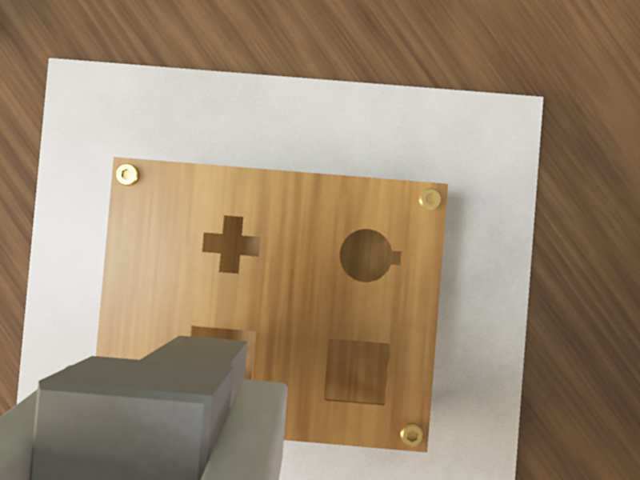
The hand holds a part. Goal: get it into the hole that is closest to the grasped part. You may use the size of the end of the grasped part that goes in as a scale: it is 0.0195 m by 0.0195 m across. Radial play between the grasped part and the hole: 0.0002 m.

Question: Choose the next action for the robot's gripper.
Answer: It's lined up and straight, so push it straight in.
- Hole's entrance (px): (221, 360)
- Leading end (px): (210, 372)
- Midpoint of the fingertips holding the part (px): (175, 413)
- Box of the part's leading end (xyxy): [173, 335, 247, 410]
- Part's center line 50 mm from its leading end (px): (134, 457)
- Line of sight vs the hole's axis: 19°
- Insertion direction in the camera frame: [0.01, 0.02, 1.00]
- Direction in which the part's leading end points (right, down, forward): [0.01, 0.02, 1.00]
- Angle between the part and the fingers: 11°
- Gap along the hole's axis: 13 mm
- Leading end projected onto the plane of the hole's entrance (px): (221, 360)
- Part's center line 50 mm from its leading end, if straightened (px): (134, 456)
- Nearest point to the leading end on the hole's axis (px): (210, 372)
